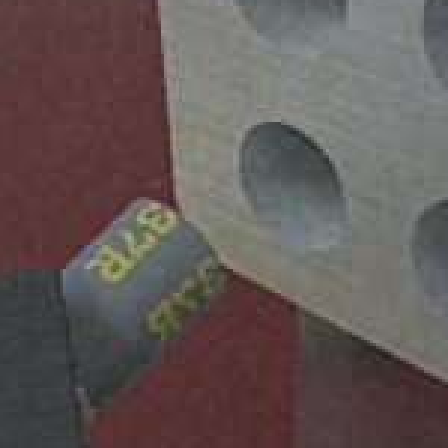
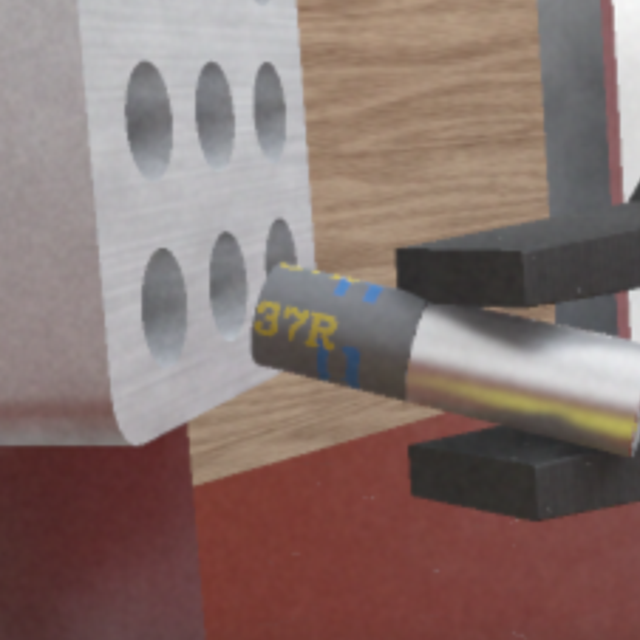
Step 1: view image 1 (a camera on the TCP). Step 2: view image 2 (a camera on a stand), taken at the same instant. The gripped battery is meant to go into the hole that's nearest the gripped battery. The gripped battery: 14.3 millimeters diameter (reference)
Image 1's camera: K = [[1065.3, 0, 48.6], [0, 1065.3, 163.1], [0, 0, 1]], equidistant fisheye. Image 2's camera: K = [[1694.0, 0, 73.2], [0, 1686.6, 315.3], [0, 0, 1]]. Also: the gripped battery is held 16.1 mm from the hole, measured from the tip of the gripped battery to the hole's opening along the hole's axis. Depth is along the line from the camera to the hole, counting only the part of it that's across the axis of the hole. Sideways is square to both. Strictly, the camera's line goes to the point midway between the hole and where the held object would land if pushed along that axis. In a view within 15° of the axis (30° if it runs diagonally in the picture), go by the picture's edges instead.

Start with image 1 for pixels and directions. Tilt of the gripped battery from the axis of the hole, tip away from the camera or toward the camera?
Toward

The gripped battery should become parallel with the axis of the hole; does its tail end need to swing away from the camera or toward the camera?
Toward

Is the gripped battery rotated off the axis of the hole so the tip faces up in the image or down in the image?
Up

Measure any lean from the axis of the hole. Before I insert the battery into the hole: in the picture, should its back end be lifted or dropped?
Lifted

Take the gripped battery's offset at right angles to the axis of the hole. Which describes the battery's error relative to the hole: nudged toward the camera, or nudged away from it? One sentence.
It's nudged away from the camera.

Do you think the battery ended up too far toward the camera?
No
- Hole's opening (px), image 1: (290, 187)
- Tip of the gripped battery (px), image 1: (180, 245)
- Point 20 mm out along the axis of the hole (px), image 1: (172, 264)
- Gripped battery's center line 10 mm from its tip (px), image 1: (120, 304)
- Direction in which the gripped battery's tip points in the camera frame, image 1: [0.70, -0.62, 0.35]
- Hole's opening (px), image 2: (165, 307)
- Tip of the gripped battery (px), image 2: (267, 313)
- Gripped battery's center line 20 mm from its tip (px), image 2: (411, 347)
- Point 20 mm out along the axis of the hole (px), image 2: (301, 302)
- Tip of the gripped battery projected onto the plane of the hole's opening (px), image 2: (157, 317)
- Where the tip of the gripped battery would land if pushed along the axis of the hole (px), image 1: (272, 186)

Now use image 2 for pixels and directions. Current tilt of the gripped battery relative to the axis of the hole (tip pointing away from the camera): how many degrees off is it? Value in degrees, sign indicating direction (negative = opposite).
-2.7
